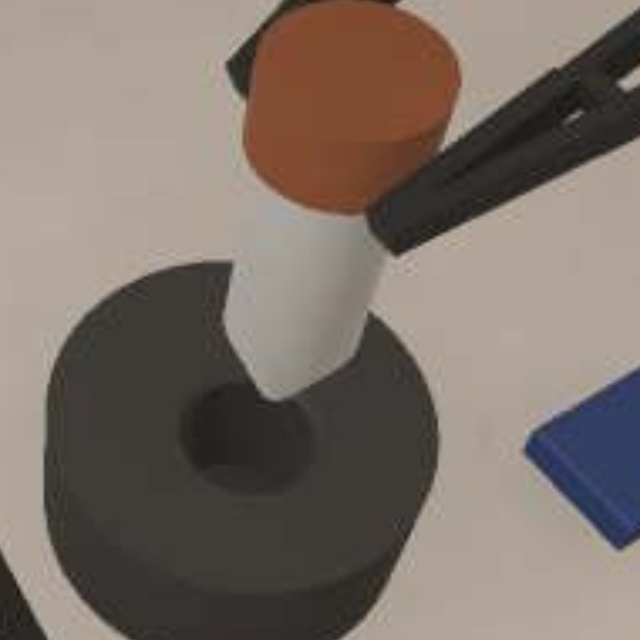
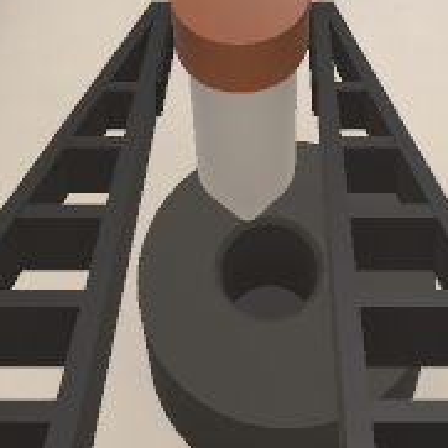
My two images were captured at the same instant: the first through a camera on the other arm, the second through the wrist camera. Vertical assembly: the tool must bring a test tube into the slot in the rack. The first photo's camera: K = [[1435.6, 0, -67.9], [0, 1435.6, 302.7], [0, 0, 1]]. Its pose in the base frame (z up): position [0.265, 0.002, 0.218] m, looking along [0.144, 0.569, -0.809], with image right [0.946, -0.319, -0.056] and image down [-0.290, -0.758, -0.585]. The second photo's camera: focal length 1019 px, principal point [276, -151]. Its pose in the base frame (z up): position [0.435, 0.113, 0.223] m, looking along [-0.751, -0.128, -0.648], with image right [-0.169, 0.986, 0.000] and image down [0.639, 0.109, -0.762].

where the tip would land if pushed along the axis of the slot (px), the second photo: [249, 260]
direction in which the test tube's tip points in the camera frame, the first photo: [0.06, 0.58, 0.81]
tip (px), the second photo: [247, 210]
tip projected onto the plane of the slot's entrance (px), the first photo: [258, 454]

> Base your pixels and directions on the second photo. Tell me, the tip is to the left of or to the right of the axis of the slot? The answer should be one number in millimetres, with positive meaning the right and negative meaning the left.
-3.8

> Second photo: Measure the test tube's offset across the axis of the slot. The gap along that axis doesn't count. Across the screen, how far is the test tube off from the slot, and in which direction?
3.8 mm to the left
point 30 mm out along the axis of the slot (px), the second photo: [268, 183]
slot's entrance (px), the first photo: [250, 431]

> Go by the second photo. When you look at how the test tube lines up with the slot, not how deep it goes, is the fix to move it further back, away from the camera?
No
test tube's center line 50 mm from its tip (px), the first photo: [337, 144]
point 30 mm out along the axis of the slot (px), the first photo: [278, 316]
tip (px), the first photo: [275, 387]
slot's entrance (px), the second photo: [268, 266]
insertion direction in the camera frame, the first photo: [0.06, 0.58, 0.81]
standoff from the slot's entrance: 18.6 mm
